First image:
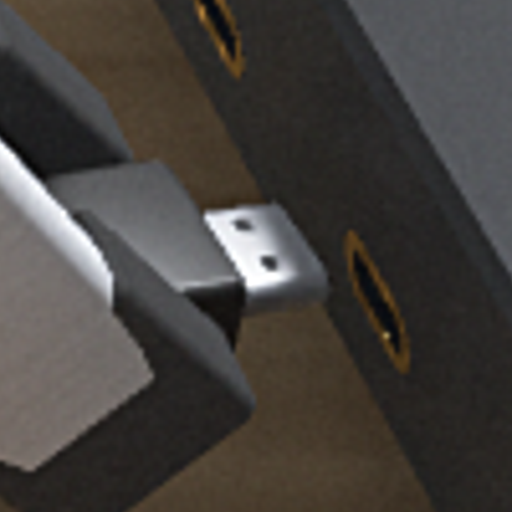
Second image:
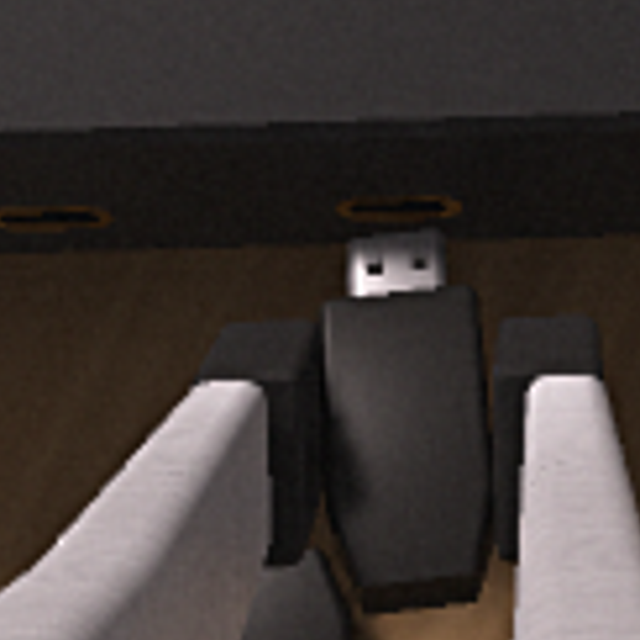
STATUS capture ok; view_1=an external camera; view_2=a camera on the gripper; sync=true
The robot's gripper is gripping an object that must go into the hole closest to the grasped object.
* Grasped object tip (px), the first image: (302, 253)
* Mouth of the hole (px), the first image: (377, 301)
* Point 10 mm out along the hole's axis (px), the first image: (220, 341)
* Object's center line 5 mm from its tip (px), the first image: (226, 265)
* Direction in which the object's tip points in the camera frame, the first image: [0.92, -0.16, 0.36]
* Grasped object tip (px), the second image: (395, 239)
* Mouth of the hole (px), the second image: (398, 207)
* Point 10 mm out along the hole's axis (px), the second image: (395, 322)
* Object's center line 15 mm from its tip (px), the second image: (406, 406)
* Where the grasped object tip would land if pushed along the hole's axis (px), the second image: (396, 183)
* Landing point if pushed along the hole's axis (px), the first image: (379, 233)
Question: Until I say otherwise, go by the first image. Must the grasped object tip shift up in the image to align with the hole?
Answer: No
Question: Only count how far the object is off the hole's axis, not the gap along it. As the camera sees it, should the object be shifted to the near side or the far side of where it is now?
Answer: the far side
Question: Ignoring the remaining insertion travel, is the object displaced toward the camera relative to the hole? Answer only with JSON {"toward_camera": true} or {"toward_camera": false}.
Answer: {"toward_camera": true}
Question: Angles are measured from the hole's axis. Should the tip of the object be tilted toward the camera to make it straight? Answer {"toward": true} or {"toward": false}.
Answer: {"toward": true}
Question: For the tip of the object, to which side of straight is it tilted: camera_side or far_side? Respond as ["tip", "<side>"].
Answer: ["tip", "far_side"]
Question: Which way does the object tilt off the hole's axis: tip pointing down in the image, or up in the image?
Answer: Down
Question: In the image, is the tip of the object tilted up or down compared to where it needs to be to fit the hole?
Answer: down
